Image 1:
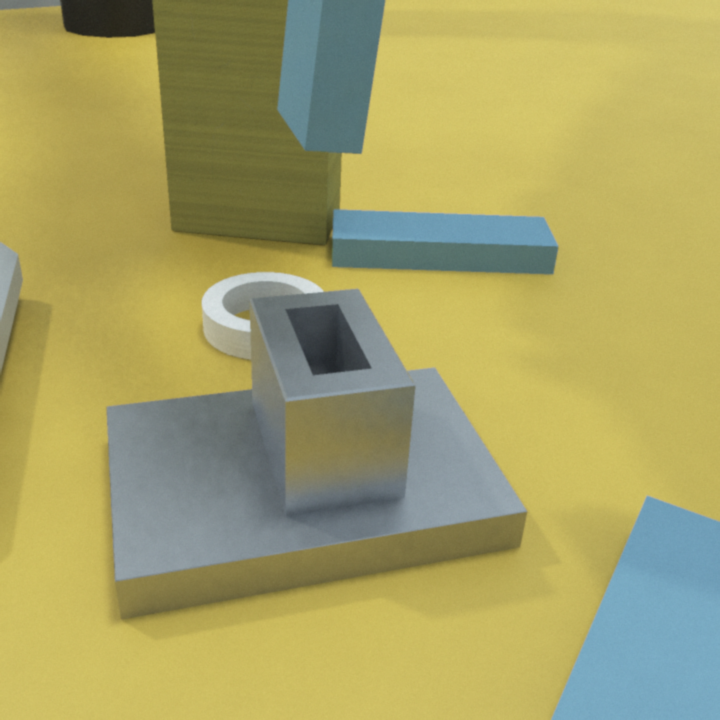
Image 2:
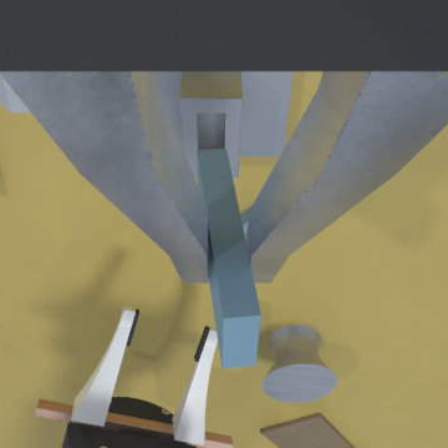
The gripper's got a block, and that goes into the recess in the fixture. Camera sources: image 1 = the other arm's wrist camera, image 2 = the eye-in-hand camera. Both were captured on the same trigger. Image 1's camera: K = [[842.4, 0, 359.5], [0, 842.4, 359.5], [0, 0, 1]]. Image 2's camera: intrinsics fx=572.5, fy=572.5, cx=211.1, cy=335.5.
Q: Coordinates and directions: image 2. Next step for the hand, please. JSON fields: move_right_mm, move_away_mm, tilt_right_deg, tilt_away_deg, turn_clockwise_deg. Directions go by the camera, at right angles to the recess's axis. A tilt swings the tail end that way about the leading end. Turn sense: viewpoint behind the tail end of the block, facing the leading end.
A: {"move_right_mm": -0.1, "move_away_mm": 9.9, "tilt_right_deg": -6, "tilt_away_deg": 0, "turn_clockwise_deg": 0}
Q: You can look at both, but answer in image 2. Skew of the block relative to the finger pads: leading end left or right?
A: Left
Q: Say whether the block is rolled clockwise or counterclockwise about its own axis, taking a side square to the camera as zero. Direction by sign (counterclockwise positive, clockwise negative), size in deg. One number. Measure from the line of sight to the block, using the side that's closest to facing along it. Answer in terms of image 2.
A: -8
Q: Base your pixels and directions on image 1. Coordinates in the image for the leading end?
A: [317, 131]
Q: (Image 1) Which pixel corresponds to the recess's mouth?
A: [326, 337]
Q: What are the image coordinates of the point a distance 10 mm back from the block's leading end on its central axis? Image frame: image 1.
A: [325, 69]
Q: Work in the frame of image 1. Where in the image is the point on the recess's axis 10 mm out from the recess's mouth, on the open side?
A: [327, 286]
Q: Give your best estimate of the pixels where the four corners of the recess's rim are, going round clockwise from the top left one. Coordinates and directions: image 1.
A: [285, 309], [338, 304], [372, 368], [312, 375]
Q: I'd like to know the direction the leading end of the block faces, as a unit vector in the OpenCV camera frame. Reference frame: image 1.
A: [-0.15, 0.85, 0.50]
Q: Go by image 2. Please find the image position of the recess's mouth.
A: [211, 141]
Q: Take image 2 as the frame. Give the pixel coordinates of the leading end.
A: [211, 178]
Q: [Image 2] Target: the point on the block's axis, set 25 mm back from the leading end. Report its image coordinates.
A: [221, 231]
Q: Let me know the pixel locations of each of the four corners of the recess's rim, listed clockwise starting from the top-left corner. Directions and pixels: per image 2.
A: [196, 113], [225, 113], [224, 166], [198, 166]
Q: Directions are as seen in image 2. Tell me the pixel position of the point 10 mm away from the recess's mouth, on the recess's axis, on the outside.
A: [211, 157]
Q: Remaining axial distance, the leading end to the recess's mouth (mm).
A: 33.6 mm
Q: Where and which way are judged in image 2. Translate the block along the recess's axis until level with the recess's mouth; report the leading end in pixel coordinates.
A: [211, 117]
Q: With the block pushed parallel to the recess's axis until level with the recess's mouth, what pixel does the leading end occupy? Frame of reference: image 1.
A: [314, 310]
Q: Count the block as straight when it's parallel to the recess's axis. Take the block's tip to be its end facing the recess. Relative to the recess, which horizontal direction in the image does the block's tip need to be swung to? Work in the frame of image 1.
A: Right
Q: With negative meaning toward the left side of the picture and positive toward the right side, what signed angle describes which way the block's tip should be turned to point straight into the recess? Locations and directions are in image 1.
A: +6°
